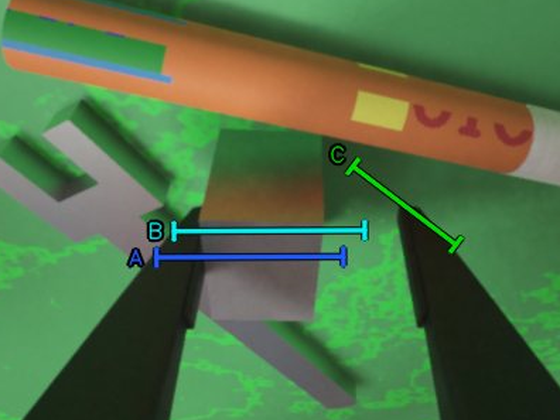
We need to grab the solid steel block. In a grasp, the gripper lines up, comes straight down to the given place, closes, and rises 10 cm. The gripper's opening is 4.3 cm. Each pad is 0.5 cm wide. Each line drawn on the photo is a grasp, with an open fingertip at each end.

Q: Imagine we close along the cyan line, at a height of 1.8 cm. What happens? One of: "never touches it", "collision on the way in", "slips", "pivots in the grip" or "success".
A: success
